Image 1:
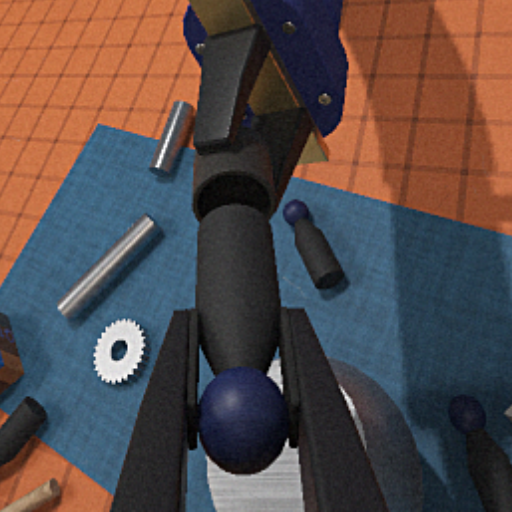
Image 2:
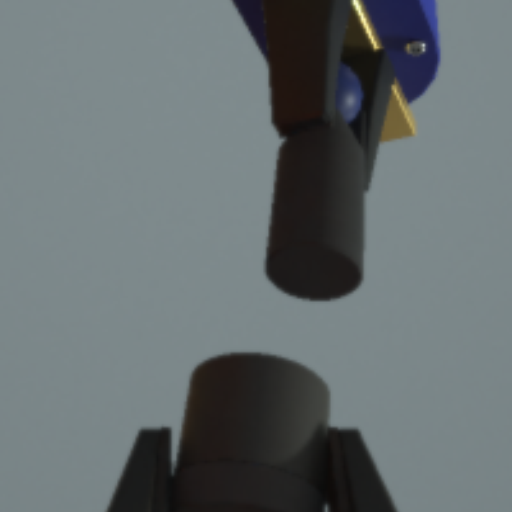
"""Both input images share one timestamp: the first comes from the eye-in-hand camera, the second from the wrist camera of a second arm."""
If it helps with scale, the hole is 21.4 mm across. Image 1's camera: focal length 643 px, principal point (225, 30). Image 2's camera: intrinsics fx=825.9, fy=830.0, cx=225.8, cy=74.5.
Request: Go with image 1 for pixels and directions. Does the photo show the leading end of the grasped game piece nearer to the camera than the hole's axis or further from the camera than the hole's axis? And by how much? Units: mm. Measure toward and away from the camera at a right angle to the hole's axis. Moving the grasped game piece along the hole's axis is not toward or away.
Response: nearer, 9 mm
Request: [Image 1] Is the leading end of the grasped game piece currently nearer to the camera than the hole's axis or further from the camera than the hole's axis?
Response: nearer
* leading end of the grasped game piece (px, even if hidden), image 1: (234, 233)
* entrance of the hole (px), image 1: (234, 204)
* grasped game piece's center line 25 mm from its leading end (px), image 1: (238, 312)
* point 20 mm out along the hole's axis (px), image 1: (236, 253)
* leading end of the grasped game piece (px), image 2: (313, 274)
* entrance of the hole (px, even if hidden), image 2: (259, 387)
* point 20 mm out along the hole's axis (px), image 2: (270, 289)
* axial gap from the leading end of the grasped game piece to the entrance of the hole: 22 mm
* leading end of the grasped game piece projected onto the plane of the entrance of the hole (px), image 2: (306, 384)
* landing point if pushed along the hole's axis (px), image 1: (232, 180)
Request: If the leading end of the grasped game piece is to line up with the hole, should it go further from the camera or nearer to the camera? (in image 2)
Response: further
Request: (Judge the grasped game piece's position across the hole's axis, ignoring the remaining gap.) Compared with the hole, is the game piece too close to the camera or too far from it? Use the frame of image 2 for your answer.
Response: Too close
